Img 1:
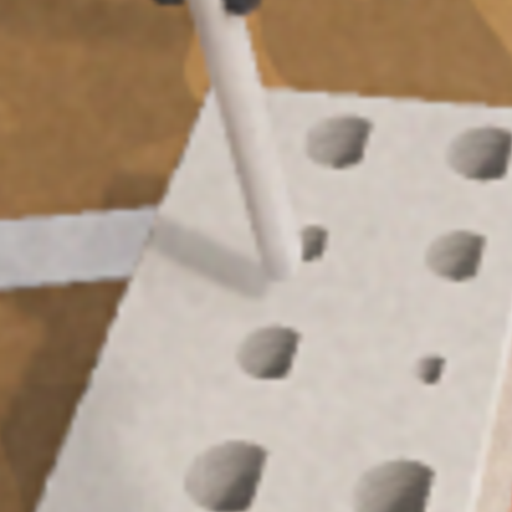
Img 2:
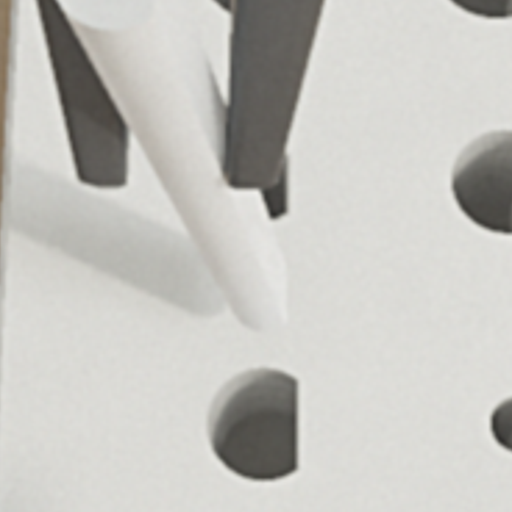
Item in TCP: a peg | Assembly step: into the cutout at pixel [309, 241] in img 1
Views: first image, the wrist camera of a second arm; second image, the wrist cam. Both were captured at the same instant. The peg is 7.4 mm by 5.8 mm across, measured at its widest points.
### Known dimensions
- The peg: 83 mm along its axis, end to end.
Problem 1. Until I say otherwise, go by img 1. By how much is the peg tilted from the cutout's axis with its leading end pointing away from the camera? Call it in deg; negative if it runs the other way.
-1

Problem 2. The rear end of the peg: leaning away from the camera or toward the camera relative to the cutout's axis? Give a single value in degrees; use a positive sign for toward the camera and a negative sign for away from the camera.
-1

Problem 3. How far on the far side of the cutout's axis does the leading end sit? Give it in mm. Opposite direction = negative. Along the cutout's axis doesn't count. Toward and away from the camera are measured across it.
-14

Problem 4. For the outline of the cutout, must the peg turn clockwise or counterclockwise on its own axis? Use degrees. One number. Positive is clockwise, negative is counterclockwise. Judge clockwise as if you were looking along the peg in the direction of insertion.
0

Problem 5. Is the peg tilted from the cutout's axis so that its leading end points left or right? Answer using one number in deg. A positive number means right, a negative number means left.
4

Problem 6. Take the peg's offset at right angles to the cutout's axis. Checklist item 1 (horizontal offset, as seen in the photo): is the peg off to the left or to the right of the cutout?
Left

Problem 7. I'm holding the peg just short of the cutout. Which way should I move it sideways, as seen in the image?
Right.

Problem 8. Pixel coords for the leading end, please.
(285, 264)

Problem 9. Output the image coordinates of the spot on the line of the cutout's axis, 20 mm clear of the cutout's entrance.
(296, 150)

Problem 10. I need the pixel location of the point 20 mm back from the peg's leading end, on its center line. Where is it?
(260, 170)

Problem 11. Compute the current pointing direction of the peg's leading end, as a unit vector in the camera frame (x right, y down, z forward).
[0.13, 0.63, 0.76]

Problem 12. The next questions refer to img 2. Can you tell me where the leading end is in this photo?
(265, 296)

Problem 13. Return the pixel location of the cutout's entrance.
(262, 183)

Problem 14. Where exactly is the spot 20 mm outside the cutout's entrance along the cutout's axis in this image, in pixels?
(257, 123)

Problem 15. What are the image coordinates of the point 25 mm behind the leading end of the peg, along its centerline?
(236, 232)

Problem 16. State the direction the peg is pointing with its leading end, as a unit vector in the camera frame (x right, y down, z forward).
[0.14, 0.32, 0.94]

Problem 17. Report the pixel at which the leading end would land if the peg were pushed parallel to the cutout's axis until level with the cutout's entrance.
(267, 314)

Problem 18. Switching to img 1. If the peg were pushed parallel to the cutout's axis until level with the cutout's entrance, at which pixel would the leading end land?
(291, 302)

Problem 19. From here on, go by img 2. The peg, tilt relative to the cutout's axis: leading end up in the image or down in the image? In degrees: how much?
0°

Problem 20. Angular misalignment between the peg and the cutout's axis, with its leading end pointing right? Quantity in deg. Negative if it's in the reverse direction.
4
